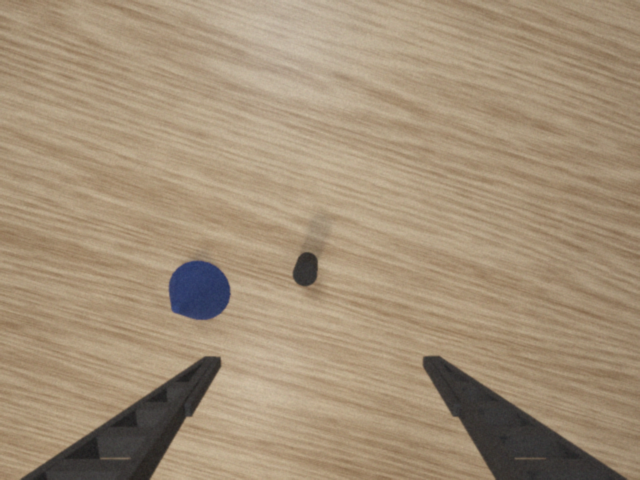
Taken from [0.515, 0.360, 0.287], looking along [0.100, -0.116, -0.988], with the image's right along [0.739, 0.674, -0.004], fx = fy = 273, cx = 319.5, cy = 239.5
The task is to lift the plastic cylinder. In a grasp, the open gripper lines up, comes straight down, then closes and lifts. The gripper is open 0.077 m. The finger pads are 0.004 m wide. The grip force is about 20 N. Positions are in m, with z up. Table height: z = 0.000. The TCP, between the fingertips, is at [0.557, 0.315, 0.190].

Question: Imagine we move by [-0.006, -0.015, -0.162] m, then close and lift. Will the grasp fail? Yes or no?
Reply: No

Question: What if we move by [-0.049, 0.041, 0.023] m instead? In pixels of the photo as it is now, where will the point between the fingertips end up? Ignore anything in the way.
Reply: [289, 193]

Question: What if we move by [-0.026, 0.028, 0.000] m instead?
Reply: [320, 265]

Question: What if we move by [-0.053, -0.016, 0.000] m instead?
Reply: [187, 301]

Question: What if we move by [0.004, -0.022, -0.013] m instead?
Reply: [294, 382]
